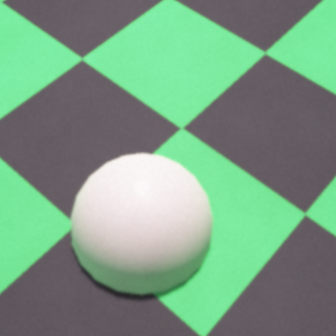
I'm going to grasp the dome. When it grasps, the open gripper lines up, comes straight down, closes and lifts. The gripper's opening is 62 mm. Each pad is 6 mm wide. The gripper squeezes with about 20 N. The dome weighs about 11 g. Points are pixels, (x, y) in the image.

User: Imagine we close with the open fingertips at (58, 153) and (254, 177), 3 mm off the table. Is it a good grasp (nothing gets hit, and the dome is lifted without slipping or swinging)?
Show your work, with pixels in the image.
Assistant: Way in: clear.
The fingers overlap it by 10 mm from their tips.
They only catch its edge, so the first finger pushes it aside.
Answer: No.
